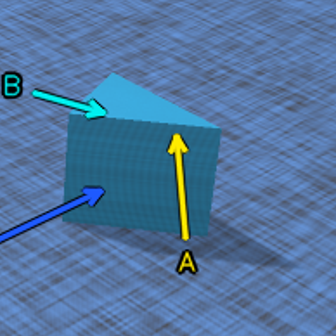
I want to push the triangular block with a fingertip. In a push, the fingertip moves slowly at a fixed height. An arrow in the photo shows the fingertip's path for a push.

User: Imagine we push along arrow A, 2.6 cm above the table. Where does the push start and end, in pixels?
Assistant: From [185, 237] to [176, 137]

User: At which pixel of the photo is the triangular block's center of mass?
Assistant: [128, 158]

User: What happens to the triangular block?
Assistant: It slides, and turns counterclockwise by about 55° (seen from above).
